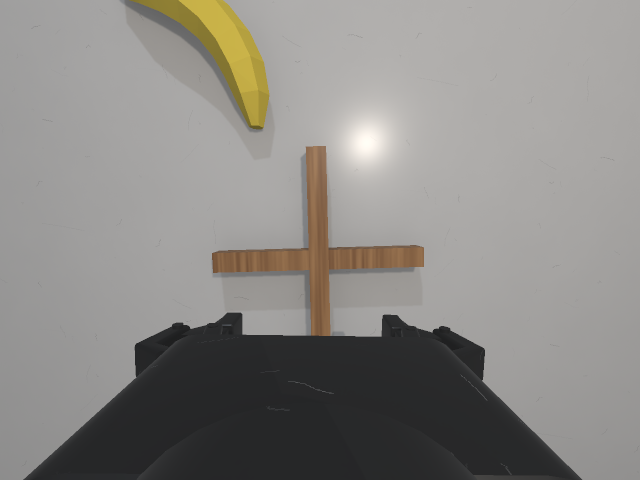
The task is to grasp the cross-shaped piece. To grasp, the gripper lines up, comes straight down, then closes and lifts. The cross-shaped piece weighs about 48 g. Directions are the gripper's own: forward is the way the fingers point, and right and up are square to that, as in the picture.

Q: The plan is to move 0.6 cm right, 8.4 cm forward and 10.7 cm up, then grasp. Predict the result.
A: It's held firmly, and lifts cleanly.

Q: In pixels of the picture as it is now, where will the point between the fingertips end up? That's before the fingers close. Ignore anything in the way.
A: (323, 149)
